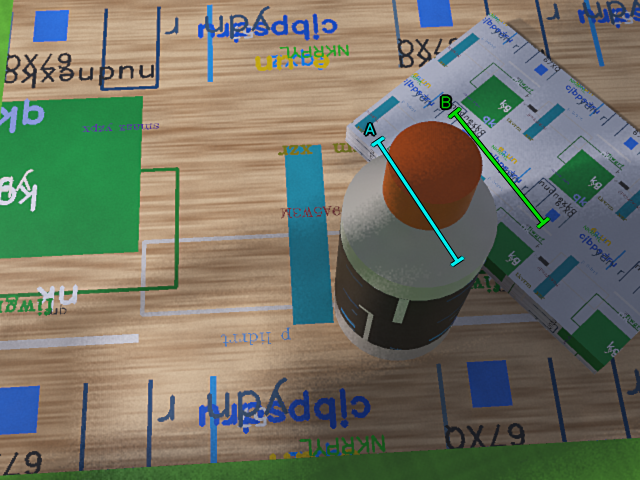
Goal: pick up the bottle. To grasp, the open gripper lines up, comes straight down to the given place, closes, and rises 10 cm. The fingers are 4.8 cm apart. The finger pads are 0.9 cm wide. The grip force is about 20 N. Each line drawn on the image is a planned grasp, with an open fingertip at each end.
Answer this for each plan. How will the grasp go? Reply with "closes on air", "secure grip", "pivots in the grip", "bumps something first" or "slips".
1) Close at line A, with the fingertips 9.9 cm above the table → secure grip
